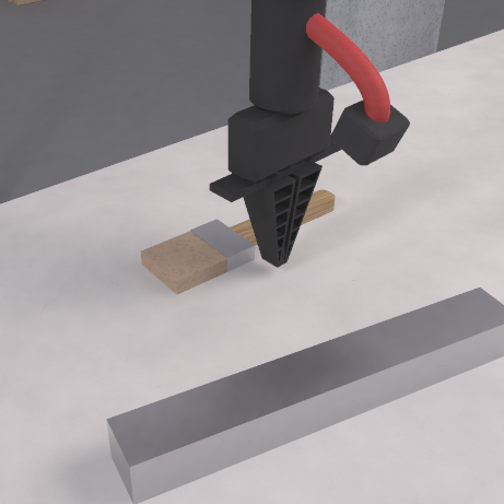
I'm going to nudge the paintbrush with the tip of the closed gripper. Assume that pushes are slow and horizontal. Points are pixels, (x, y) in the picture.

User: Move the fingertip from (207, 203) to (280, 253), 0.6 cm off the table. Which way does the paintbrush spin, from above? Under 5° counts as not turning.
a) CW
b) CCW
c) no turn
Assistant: a
